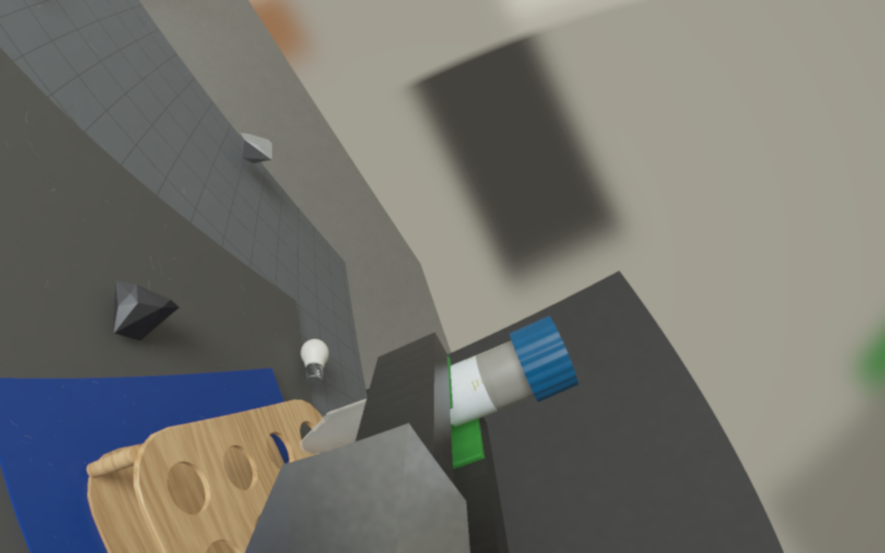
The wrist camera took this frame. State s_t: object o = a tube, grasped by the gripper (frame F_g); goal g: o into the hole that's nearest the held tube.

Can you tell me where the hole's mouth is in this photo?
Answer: (240, 467)
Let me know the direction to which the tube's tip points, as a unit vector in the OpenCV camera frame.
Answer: [-0.90, 0.41, 0.15]
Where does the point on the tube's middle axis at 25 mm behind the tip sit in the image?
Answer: (373, 424)
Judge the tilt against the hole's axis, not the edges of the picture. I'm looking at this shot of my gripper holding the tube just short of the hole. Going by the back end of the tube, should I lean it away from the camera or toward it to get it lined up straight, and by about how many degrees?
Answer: Away from the camera, 3°
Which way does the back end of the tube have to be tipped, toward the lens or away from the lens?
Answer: Away from the lens
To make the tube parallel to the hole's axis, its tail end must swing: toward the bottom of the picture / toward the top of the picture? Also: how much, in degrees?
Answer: up, 2 deg
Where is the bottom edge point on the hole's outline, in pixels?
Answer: (249, 489)
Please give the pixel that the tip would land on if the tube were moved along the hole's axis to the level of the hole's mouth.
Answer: (239, 467)
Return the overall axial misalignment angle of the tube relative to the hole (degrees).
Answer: 3 deg
